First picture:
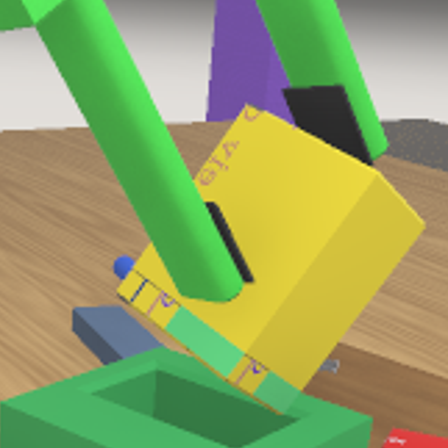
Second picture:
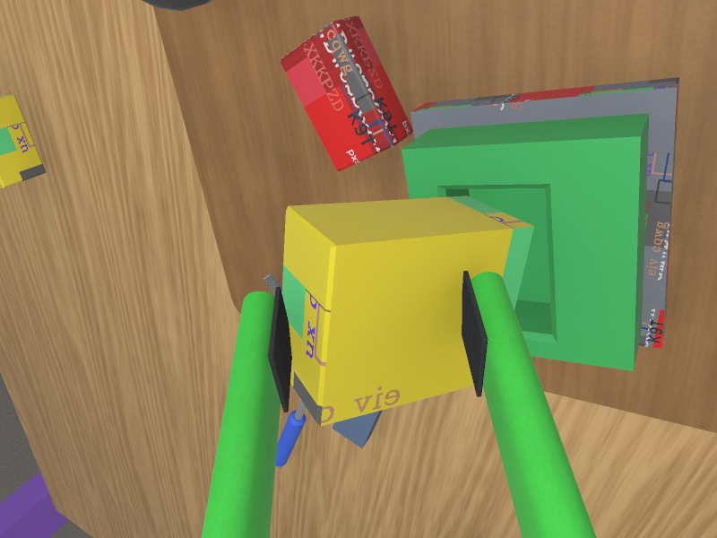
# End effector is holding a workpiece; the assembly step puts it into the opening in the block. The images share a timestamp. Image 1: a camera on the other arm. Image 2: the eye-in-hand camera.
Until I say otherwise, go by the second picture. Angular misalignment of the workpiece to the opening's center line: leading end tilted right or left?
Right
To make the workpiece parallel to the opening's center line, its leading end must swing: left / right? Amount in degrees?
Left, 35°
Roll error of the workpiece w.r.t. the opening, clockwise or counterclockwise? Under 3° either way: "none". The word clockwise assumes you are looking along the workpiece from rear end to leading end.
Clockwise
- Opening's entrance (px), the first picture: [192, 400]
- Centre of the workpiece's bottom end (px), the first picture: [196, 354]
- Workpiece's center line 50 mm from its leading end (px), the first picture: [309, 199]
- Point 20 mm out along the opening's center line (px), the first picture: [199, 332]
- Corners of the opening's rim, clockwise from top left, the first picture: [85, 388], [157, 362], [303, 413], [234, 445]
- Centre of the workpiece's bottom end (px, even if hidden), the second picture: [484, 286]
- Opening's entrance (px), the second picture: [497, 265]
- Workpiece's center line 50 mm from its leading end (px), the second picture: [340, 308]
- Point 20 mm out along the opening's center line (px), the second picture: [478, 296]
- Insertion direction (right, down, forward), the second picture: [0.49, -0.46, 0.74]
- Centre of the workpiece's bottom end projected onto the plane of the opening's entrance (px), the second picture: [497, 266]
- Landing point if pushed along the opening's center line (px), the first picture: [192, 400]
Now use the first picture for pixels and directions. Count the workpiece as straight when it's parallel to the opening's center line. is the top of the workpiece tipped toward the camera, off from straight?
no
